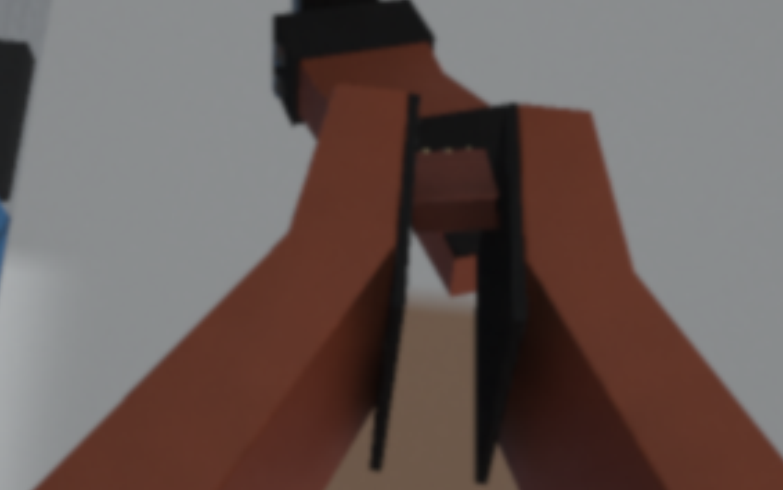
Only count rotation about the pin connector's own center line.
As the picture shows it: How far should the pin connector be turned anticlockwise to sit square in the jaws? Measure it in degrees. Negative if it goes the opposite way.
-9.9

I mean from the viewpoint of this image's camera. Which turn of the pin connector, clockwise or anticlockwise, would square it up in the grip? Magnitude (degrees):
clockwise, 9.9°
